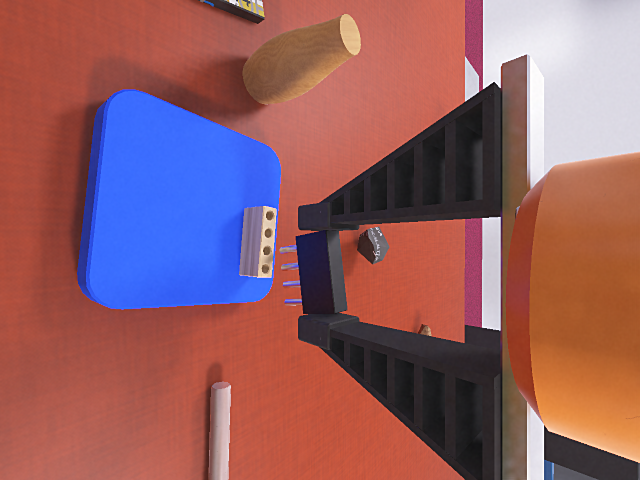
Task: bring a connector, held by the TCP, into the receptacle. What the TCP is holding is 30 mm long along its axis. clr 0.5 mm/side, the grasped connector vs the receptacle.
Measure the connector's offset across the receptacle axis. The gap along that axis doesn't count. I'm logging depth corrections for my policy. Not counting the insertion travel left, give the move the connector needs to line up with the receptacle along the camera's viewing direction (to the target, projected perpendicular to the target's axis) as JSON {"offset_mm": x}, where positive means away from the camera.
{"offset_mm": -8.3}
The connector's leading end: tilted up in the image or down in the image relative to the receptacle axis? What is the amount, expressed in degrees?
8.5° down
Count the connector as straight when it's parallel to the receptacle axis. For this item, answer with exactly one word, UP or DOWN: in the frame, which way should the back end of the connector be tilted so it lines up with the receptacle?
DOWN
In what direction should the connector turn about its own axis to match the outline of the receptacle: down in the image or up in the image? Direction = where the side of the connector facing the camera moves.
Up
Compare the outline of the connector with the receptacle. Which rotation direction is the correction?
Clockwise
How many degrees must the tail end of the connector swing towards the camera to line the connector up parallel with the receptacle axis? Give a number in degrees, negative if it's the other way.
0.6
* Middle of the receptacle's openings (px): (268, 242)
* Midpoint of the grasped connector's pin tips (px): (284, 276)
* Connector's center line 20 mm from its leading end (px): (317, 272)
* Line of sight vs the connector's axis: 44.0°
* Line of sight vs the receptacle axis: 40.1°
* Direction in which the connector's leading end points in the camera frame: [-0.77, 0.14, 0.63]
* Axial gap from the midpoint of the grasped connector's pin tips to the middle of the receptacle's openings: 3.2 mm
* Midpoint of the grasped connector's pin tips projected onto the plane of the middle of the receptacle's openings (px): (279, 275)
